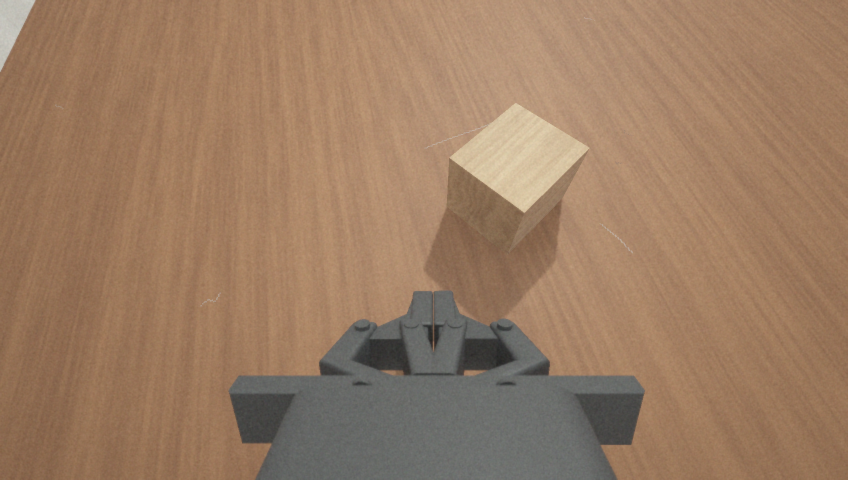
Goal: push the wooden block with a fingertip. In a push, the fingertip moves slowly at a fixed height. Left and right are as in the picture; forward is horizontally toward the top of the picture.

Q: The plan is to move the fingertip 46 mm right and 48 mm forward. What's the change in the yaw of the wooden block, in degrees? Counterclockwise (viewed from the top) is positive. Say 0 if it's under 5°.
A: 43

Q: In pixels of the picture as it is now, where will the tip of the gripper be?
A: [537, 199]
